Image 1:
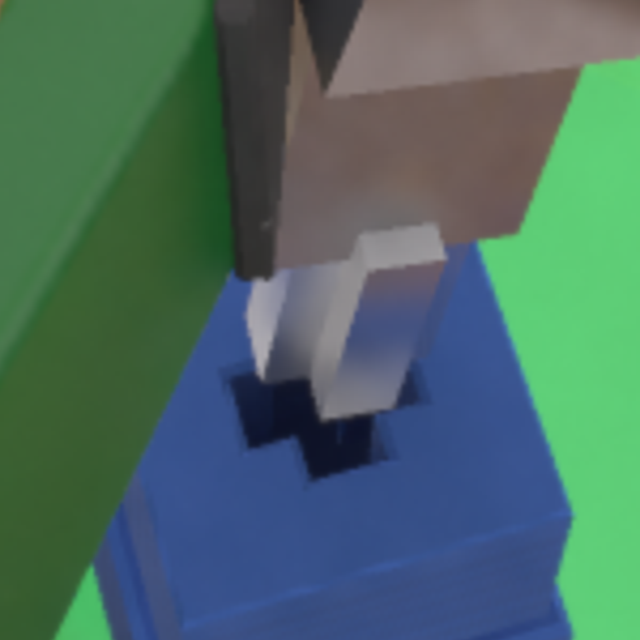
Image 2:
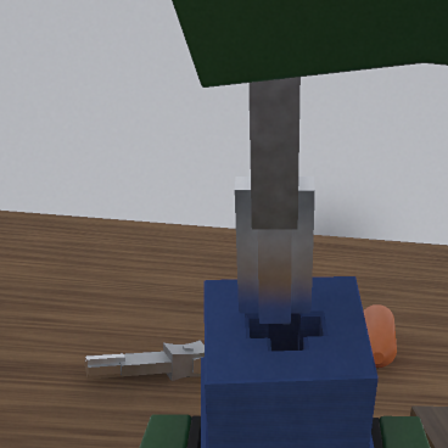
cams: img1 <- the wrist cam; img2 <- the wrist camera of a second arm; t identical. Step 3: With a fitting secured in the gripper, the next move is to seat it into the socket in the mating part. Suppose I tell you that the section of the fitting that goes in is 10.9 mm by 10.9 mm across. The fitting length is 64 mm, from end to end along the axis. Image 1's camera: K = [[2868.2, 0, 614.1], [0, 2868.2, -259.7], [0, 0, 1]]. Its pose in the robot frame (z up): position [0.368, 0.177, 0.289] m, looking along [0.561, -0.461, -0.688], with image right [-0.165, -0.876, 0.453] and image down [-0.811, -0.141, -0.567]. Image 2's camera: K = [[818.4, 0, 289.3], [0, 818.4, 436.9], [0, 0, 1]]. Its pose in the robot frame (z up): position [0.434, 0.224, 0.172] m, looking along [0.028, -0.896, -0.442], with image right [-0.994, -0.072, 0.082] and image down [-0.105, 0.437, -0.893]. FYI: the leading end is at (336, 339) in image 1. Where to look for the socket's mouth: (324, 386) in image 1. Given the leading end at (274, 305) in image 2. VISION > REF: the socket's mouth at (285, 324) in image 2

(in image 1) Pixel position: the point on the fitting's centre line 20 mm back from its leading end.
(387, 177)
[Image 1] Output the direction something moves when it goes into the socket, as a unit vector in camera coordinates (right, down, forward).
[-0.12, 0.61, 0.79]
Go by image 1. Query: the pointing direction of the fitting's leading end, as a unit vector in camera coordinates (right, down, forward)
[-0.22, 0.63, 0.75]
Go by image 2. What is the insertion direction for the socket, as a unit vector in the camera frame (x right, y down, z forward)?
[-0.02, 0.69, 0.72]
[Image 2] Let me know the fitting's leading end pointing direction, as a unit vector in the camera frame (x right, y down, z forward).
[-0.01, 0.77, 0.64]
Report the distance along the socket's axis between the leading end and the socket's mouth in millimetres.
3 mm
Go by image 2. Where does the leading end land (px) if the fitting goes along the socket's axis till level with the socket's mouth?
(274, 320)
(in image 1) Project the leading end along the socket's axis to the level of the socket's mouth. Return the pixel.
(334, 358)
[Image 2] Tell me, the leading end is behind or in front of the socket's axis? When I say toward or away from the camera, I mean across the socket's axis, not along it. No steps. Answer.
Behind
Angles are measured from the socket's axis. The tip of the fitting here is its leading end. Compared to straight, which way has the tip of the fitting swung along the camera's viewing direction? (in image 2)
Toward the camera
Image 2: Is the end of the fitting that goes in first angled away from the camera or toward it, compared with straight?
toward
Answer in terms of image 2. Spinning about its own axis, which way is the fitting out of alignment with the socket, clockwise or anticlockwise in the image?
It's out clockwise.
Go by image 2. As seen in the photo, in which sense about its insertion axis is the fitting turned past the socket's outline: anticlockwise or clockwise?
clockwise
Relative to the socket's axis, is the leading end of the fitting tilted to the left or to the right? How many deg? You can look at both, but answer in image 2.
1 degree right
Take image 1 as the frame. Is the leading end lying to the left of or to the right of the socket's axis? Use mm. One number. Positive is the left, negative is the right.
0
